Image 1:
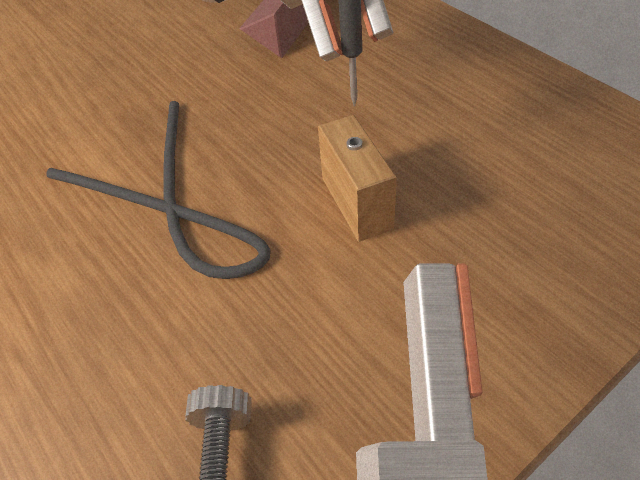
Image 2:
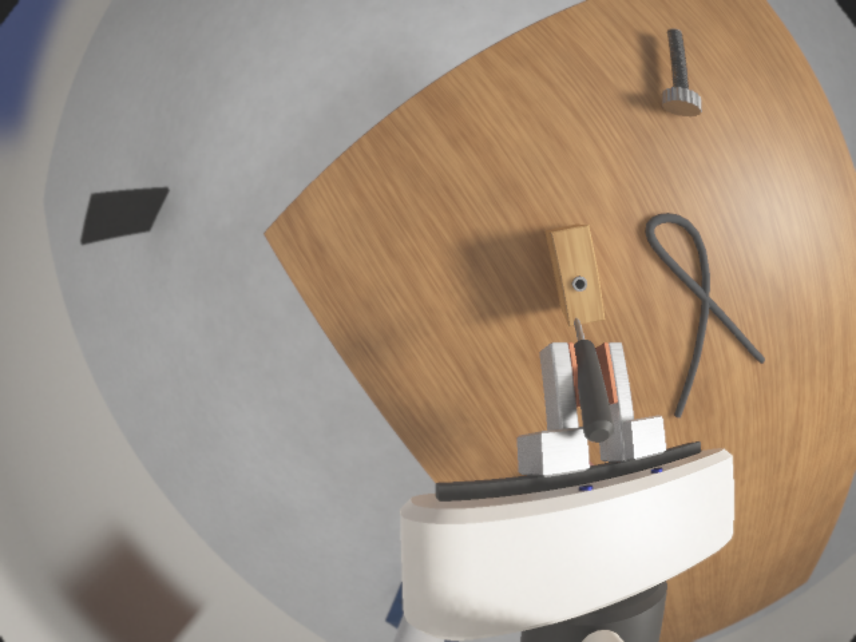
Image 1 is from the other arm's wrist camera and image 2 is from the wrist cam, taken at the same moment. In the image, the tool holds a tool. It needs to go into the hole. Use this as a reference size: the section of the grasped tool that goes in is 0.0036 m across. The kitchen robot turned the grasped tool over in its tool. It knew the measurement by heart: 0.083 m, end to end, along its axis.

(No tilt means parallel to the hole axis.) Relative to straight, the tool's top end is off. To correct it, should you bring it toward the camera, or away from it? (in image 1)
toward

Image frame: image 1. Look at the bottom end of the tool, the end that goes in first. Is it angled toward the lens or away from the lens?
toward

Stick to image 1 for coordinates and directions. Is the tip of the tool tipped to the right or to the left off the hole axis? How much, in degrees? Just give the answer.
Right, 1°

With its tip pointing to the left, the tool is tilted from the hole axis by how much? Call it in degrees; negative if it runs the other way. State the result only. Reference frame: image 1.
-1

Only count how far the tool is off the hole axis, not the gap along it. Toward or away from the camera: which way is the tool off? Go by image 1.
Away from the camera

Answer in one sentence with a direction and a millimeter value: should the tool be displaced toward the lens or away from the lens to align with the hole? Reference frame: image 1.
It should be displaced 16 mm toward the lens.
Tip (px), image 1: [354, 106]
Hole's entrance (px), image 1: [354, 141]
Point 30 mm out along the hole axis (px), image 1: [353, 96]
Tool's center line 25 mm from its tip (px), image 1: [352, 62]
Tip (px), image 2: [575, 317]
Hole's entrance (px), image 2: [580, 284]
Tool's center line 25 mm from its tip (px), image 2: [581, 342]
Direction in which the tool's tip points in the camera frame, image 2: [0.27, -0.50, 0.82]
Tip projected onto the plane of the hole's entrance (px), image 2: [572, 312]
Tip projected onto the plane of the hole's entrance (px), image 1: [355, 121]

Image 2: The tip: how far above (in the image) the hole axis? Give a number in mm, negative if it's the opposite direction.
-16

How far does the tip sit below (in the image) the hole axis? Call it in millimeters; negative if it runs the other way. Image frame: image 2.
16
